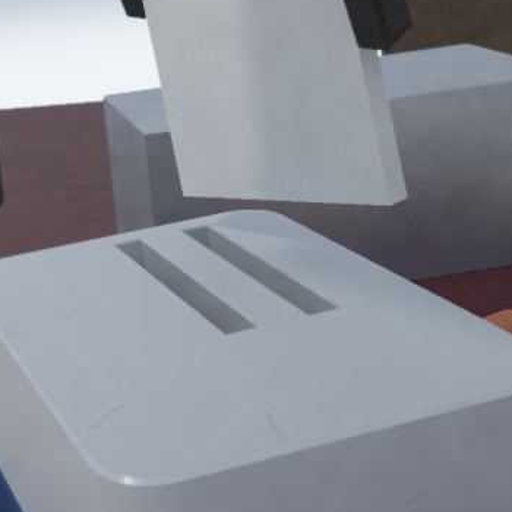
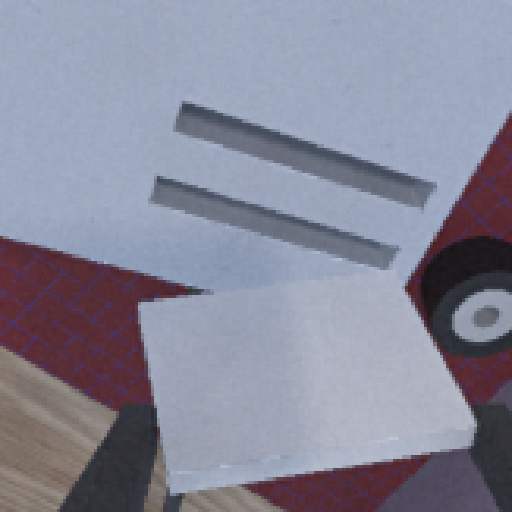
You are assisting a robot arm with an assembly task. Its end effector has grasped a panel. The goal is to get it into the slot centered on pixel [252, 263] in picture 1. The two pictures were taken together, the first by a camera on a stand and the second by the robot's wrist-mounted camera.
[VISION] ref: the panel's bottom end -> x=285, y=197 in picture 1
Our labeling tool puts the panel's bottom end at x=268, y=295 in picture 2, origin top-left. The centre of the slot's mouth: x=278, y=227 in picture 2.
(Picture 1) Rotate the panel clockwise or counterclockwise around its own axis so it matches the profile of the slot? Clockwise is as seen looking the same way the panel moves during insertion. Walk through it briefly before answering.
Across its leading end, its midline runs from x=191, y=193 to x=399, y=202
Matched to the slot, that would run from x=227, y=182 to x=358, y=216
So it's rolled about 22° counterclockwise
Answer: Clockwise

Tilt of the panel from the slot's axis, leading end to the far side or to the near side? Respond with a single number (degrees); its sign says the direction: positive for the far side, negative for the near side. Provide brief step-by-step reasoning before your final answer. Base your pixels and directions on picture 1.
If it were straight, the panel would be seen about 72° from end-on
It's seen about 77° from end-on
Its tail end leans 77 - 72 = 5° to the far side, so its leading end points to the near side
Answer: -5

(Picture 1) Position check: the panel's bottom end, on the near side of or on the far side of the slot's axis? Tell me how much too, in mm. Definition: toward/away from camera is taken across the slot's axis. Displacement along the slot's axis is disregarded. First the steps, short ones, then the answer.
Picture 1: leading end at x=285, y=197, slot at x=252, y=263
Picture 2: leading end at x=268, y=295, slot at x=278, y=227
Let g be the gap along the axis, d the offset away from picture 1's camera, and s the offset to the right in picture 1
s ≈ 7.5 mm
In picture 1 it looks 12.6 mm out along the axis: 0.93 g + 0.36 d - 0.01 s = 12.6
In picture 2 it looks -4.1 mm across the axis (right is positive): 0.55 d - 0.84 s = -4.1
Solving: g = 12.1 mm, d = 4.0 mm
Answer: 4.0 mm to the far side

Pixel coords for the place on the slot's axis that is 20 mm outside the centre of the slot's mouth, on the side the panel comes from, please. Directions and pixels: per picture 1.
x=242, y=166

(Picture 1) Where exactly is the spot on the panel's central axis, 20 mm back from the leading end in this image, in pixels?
x=264, y=99

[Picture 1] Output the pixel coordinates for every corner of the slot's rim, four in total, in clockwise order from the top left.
x=181, y=229, x=207, y=224, x=340, y=306, x=309, y=313

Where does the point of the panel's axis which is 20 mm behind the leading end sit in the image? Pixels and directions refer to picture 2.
x=291, y=360

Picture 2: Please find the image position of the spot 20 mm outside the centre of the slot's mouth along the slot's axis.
x=287, y=286

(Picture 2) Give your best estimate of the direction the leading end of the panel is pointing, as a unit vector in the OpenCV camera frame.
[-0.20, -0.68, 0.70]

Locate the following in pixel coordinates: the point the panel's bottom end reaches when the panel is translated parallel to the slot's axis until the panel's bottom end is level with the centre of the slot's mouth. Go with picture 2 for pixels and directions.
x=263, y=260

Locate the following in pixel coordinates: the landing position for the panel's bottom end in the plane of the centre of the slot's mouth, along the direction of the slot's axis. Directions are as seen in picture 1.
x=290, y=255

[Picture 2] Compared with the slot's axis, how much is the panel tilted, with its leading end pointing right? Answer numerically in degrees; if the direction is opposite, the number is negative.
-8
